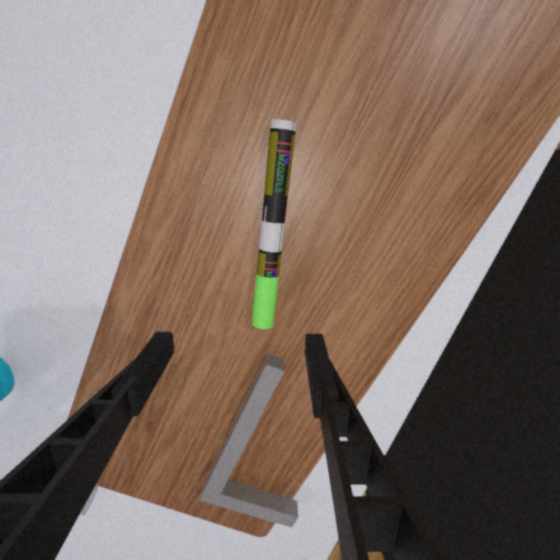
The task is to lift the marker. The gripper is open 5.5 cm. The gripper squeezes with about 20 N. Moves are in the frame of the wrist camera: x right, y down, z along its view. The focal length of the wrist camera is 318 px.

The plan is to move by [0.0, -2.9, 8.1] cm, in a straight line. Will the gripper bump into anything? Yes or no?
No

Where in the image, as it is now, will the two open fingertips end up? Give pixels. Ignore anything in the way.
[213, 276] and [294, 277]

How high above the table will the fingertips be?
2.3 cm

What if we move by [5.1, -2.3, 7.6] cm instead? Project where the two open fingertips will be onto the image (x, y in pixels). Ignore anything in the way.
[289, 284] and [372, 286]
